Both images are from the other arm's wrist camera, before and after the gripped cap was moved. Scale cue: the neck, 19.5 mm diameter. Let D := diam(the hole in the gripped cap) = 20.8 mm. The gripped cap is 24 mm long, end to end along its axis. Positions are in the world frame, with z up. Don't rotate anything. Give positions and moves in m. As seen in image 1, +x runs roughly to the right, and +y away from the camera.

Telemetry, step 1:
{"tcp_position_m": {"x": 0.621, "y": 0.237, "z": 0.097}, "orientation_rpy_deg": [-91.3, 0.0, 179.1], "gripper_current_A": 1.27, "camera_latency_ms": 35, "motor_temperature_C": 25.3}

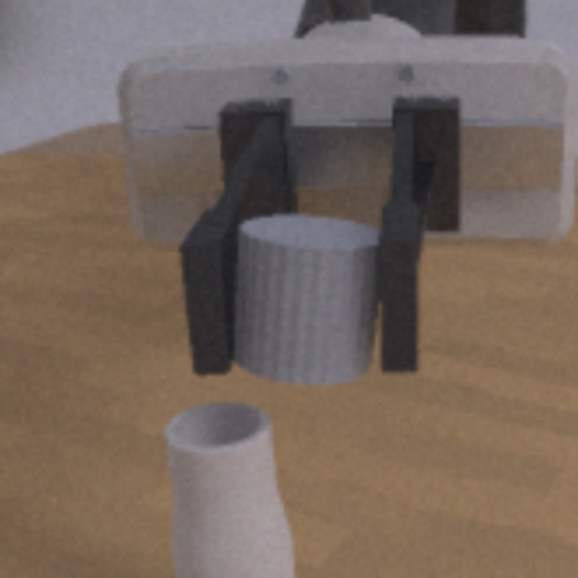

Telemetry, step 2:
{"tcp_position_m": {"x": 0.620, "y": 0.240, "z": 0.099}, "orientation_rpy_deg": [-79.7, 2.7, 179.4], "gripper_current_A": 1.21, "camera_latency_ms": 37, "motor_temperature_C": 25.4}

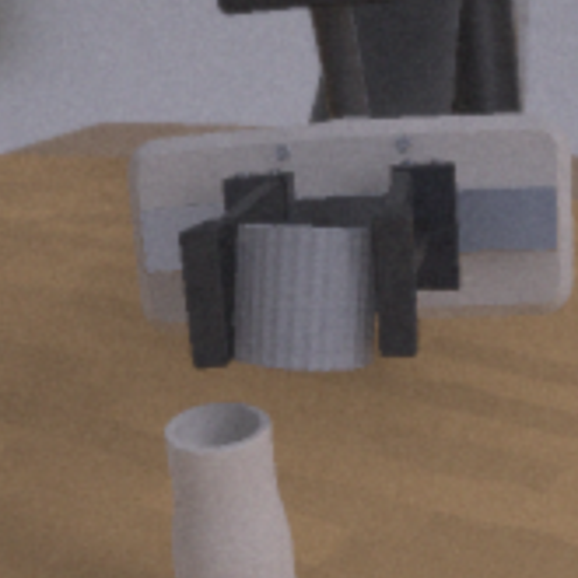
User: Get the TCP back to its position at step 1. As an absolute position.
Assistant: {"x": 0.621, "y": 0.237, "z": 0.097}
